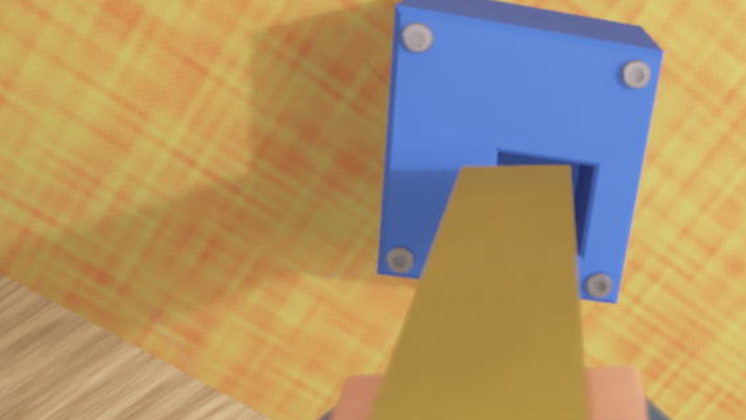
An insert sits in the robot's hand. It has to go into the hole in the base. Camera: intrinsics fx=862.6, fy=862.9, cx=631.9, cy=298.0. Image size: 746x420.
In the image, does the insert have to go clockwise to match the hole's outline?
Yes.
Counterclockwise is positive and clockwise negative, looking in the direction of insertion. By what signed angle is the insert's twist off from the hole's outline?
+9°
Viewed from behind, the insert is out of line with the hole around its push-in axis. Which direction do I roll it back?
Clockwise
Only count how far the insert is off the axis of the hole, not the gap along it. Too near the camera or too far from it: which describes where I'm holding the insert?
Too near the camera.
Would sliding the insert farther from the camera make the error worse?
No
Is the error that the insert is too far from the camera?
No
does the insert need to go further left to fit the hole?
no
